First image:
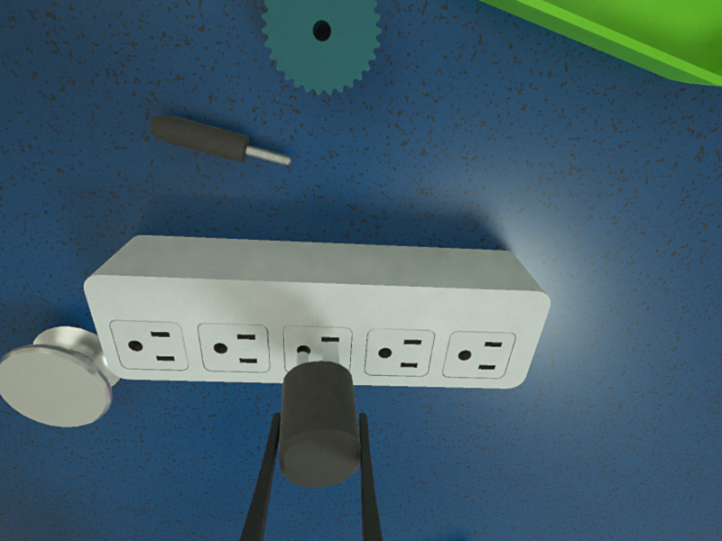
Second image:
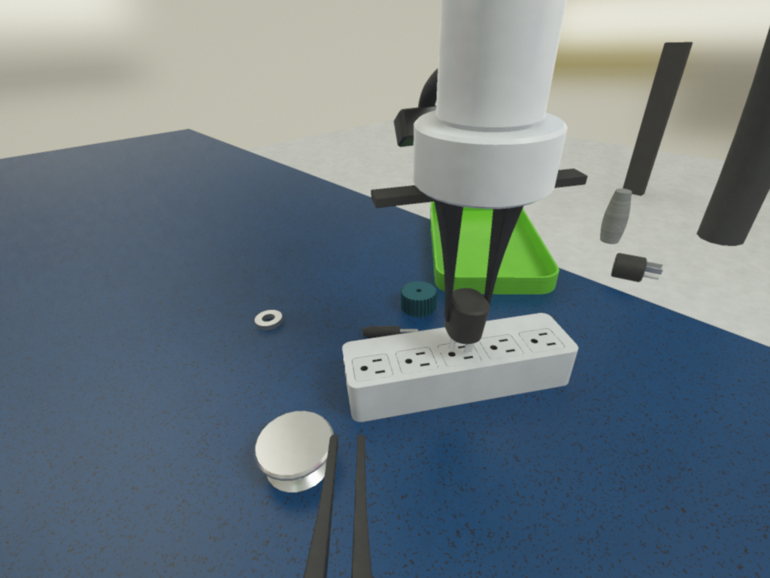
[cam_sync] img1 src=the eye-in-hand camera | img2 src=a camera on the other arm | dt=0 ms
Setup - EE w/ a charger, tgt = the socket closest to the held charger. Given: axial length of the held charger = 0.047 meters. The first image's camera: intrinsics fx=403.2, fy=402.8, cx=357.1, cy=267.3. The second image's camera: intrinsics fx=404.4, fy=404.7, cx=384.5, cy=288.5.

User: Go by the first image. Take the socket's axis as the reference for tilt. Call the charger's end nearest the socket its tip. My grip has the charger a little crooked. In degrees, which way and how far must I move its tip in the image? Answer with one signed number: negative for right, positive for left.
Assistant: -5°
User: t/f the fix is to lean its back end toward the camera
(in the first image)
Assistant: true
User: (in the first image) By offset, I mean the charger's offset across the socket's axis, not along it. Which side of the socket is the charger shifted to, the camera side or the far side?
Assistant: The camera side, 2.2 mm.
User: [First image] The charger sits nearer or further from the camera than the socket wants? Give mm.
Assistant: Nearer, 2.2 mm.
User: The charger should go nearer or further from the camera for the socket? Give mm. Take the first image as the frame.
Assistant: Further, 2.2 mm.
